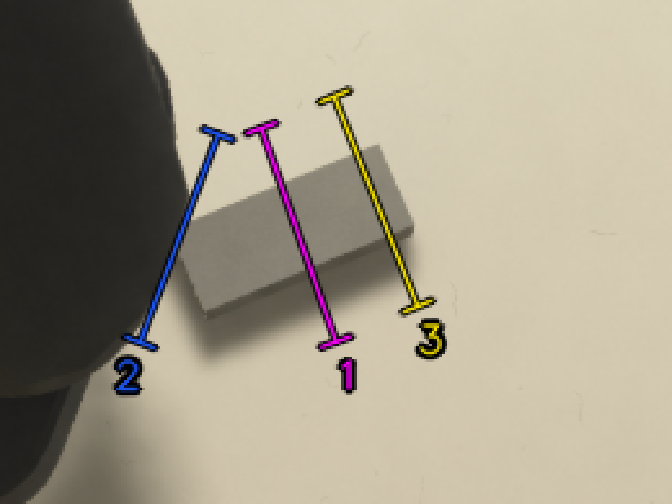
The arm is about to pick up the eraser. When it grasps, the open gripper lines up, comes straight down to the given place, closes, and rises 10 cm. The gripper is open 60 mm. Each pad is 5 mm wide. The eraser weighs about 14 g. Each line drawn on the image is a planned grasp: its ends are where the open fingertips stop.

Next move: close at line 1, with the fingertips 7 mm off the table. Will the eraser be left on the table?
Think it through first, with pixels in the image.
Open fingertips: (261, 128) and (335, 341)
Way in: clear.
The fingers overlap it by 6 mm from their tips.
Width at the pads: 23 mm
Once gripped, the pads press on it head-on.
Weight: about 14 g
Center of mass: (291, 232), 2 mm horizontally from the middle of where it's gripped
The pads can hold that.
Answer: No.
